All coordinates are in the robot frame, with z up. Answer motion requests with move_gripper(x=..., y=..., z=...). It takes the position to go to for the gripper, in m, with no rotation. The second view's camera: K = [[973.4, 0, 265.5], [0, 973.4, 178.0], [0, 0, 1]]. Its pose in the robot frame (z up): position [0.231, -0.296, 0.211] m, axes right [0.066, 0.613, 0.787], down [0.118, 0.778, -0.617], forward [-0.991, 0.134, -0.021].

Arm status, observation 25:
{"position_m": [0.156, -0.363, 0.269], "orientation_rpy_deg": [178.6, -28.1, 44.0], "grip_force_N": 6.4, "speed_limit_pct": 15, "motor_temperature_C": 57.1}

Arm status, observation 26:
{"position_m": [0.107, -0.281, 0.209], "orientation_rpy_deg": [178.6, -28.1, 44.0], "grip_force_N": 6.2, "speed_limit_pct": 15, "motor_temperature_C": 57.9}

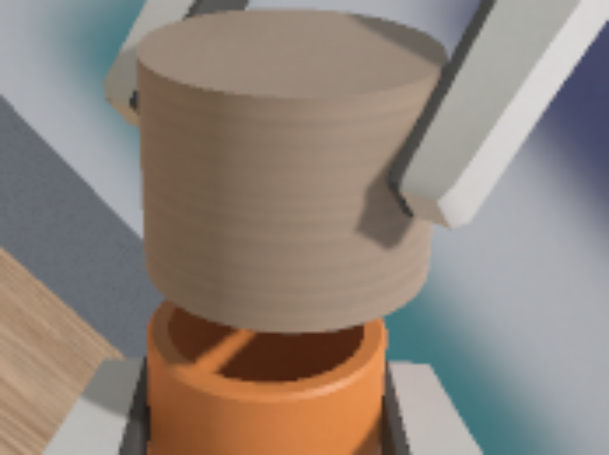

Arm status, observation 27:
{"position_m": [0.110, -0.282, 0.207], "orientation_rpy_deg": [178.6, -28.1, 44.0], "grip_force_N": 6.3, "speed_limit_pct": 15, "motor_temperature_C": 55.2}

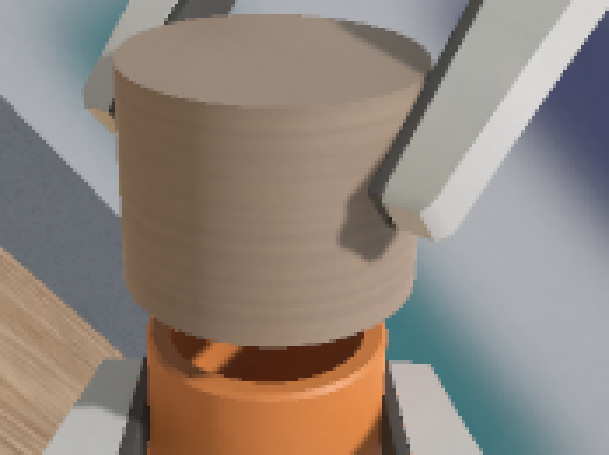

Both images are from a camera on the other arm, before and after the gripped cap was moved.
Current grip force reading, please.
6.3 N
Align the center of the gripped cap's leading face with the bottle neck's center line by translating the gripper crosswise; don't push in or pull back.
move_gripper(x=0.110, y=-0.282, z=0.207)
